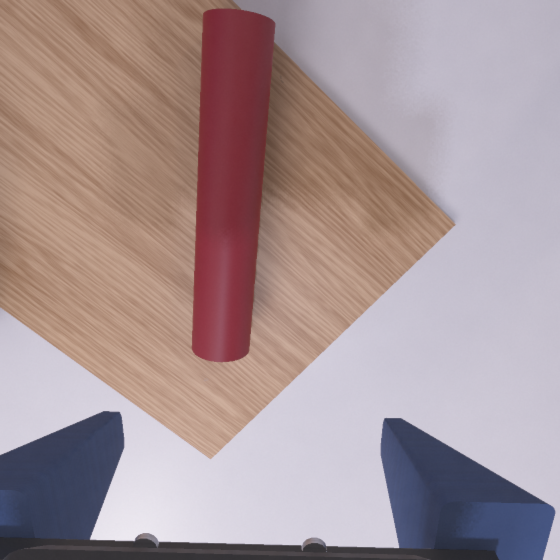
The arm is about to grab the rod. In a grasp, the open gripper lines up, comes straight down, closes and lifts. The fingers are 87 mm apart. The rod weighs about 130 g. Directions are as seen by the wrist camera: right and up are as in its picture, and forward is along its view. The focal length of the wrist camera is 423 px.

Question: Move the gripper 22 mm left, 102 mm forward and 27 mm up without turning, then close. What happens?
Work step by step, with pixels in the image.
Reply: Open fingertips: (149, 319) and (300, 323)
Their height above the table: 13 mm
Way in: clear.
The fingers overlap it by 20 mm from their tips.
Width at the pads: 33 mm
Once gripped, the pads press on it head-on.
Weight: about 130 g
Center of mass: (229, 203), 69 mm horizontally from the middle of where it's gripped
The pads can hold that.
Answer: It's held firmly, and lifts cleanly.

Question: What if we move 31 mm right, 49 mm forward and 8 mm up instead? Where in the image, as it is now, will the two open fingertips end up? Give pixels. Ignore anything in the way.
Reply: (232, 372) and (424, 377)

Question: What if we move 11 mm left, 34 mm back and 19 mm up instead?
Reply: (29, 403) and (368, 411)

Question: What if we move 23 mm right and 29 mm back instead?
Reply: (169, 467) and (495, 475)

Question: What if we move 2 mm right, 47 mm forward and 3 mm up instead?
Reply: (165, 385) and (359, 389)
